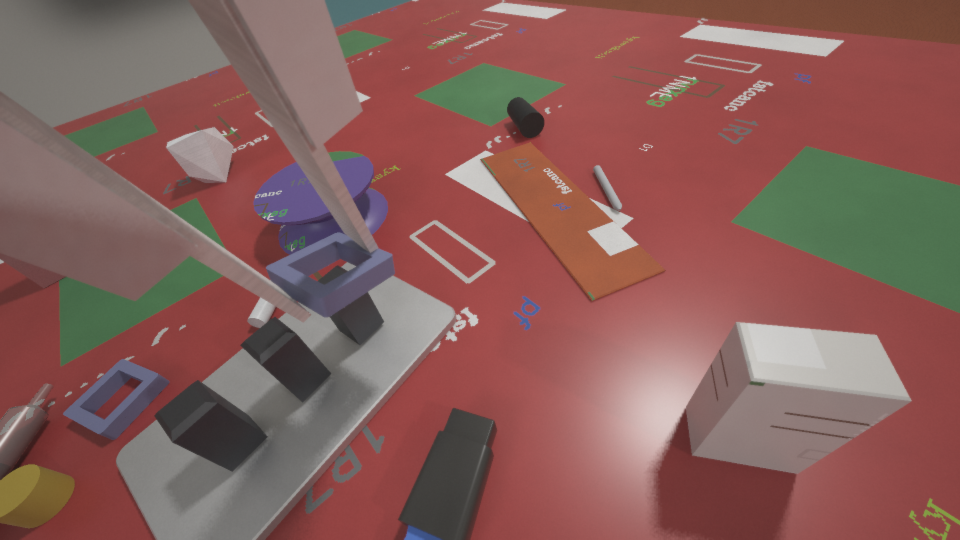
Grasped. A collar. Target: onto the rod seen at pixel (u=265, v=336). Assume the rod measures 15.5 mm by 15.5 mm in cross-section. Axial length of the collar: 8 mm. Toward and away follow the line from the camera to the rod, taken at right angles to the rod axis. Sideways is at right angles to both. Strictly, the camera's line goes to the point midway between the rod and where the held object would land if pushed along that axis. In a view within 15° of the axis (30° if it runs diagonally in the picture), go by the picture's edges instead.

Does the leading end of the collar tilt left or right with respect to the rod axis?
Left
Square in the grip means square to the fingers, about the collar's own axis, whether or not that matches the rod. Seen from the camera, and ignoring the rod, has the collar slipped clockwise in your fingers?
No
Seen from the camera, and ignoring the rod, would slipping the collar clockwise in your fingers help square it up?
Yes
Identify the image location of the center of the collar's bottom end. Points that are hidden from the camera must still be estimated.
(335, 279)
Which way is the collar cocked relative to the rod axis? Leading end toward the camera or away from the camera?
Toward
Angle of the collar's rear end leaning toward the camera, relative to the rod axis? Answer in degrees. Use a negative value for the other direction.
-4.0
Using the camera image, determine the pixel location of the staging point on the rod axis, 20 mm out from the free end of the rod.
(233, 303)
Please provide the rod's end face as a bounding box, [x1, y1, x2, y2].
[244, 319, 286, 355]
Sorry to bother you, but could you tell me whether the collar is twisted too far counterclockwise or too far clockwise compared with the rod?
Counterclockwise
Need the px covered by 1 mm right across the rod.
3.0
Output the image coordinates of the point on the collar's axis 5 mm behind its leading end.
(332, 267)
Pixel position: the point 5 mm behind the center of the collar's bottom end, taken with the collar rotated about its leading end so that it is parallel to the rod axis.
(329, 270)
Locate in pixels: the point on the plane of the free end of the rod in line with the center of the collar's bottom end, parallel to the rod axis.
(355, 311)
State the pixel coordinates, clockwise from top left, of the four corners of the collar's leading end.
(271, 286), (342, 249), (396, 273), (326, 319)
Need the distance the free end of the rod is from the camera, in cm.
16.6 cm
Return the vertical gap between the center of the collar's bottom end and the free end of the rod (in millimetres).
18.4 mm
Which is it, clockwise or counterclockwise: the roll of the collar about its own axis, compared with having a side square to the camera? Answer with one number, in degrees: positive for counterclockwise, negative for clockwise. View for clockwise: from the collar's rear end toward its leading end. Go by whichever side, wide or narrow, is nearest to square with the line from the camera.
30.3
